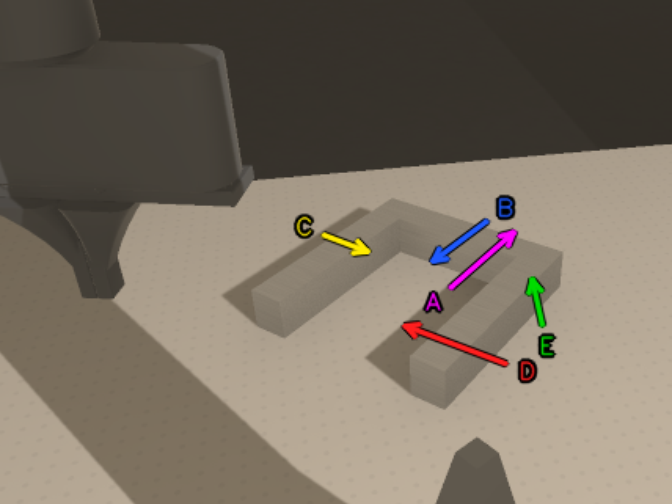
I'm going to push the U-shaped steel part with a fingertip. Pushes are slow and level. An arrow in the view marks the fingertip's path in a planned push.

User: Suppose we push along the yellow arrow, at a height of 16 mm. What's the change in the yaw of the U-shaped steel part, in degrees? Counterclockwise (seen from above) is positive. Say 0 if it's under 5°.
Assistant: 0
